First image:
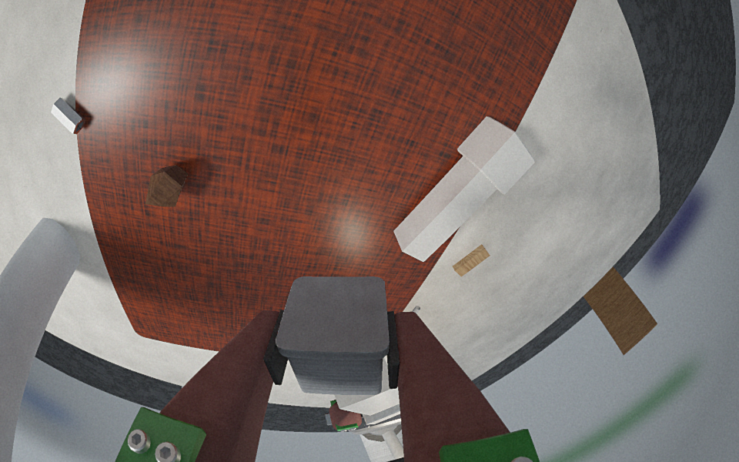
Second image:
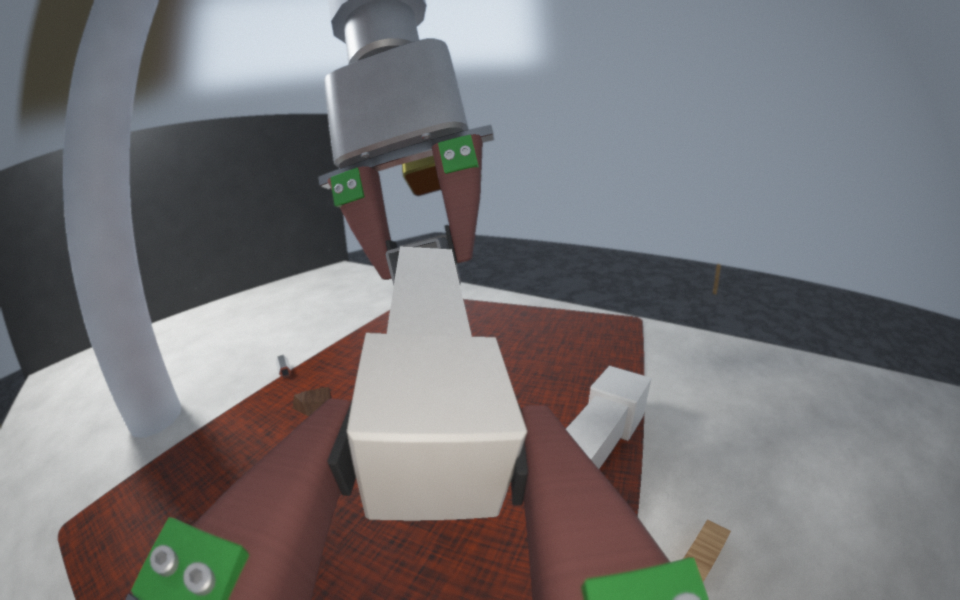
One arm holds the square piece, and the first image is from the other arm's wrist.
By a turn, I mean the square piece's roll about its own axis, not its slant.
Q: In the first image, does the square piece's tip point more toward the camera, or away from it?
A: Toward
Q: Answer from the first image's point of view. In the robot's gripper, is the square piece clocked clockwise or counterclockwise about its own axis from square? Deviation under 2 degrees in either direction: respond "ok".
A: Counterclockwise
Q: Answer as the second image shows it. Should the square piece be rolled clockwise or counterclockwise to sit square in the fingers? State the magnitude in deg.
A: 6.9 degrees counterclockwise
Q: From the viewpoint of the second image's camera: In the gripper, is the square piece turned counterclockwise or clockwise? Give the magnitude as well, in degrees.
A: 6.9 degrees clockwise
